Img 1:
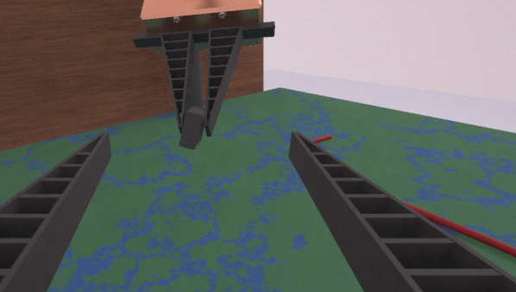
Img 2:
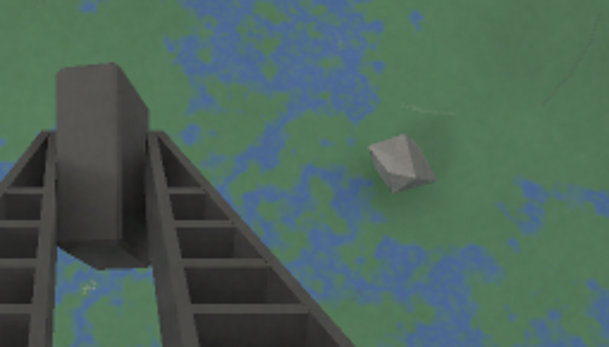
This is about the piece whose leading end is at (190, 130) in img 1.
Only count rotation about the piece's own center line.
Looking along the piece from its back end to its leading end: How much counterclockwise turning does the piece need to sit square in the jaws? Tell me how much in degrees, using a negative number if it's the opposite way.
-16
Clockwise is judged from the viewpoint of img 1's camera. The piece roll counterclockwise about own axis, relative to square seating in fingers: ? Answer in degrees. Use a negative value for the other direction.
-16
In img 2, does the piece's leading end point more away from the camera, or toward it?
Away
